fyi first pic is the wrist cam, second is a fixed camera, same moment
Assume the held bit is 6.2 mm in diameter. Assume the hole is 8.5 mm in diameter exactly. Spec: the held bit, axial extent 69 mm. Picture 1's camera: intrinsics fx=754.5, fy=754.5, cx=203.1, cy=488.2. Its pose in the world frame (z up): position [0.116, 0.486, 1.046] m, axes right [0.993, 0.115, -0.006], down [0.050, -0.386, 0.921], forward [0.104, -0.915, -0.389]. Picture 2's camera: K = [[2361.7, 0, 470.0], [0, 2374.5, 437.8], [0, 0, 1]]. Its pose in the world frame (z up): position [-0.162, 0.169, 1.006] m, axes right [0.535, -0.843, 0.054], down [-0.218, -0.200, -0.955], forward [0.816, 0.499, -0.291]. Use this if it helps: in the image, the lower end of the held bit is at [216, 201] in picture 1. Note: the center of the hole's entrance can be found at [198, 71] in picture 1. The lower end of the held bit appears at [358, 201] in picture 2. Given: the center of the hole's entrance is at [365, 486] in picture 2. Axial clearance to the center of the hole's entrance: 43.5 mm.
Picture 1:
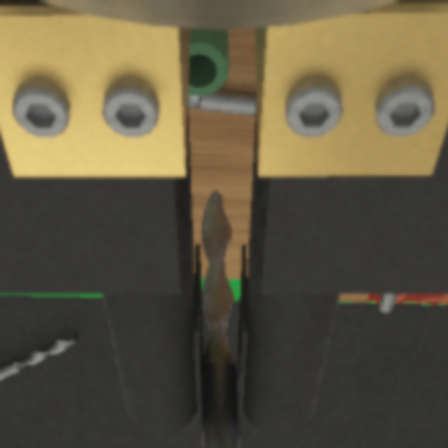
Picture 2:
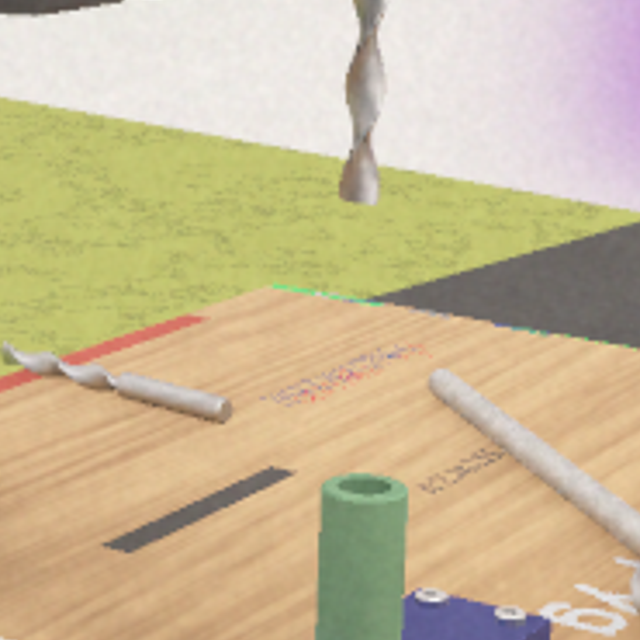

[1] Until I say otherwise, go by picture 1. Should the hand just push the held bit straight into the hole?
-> No. Shift the held bit 3.9 mm to the left and 5.3 mm further from the camera. Then slide it straight in.
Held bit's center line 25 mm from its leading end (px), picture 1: [218, 306]
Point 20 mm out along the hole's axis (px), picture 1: [198, 136]
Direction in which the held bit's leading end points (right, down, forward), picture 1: [-0.01, -0.93, 0.38]
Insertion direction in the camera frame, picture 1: [0.01, -0.92, 0.39]
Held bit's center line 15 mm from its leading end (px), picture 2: [364, 103]
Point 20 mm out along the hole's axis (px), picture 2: [370, 361]
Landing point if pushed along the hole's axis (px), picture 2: [347, 473]
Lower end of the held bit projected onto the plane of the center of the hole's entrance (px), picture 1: [216, 50]
